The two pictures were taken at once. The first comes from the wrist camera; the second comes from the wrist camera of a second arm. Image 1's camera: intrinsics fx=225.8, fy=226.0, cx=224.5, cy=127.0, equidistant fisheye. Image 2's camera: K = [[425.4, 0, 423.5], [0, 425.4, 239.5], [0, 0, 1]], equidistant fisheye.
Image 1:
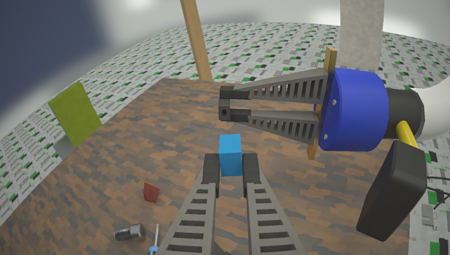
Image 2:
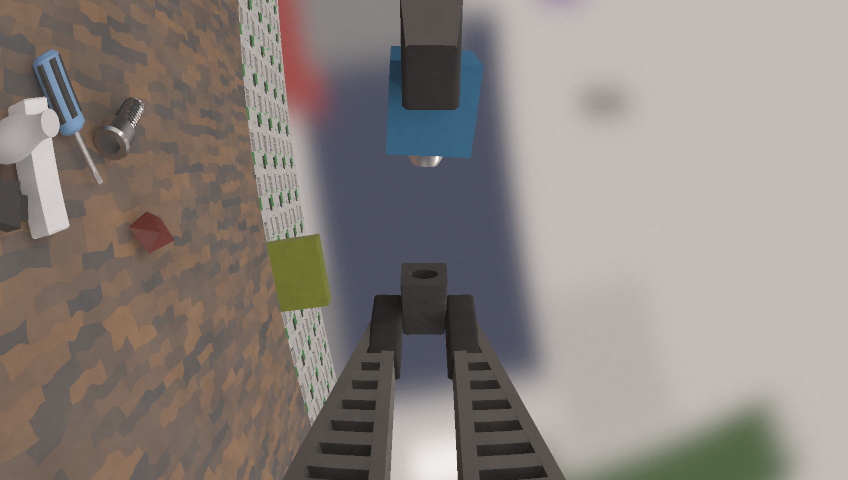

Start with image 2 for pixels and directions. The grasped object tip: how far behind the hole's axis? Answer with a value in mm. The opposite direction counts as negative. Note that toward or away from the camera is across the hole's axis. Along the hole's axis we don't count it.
-5.4
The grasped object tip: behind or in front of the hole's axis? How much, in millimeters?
5.4 mm in front
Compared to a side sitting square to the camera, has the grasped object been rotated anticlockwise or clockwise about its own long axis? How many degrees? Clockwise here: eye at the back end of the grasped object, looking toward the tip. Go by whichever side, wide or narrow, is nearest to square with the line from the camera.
6° anticlockwise
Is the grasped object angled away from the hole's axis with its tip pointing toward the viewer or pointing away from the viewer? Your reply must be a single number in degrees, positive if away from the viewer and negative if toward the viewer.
0
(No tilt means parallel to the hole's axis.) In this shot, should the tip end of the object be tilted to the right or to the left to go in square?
It should be tilted to the right.
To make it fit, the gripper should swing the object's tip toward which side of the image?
Right
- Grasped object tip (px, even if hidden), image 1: [230, 141]
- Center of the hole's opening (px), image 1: [224, 113]
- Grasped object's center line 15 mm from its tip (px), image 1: [230, 154]
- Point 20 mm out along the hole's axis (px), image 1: [223, 126]
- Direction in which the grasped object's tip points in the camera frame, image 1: [0.02, -0.49, 0.87]
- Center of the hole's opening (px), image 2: [423, 273]
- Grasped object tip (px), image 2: [424, 163]
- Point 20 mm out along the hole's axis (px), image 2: [423, 218]
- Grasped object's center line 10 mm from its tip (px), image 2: [428, 124]
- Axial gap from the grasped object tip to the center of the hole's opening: 39.2 mm
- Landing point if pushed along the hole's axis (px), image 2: [424, 286]
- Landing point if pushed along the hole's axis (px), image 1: [230, 113]
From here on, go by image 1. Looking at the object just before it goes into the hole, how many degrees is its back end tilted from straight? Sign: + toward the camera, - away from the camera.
+4°
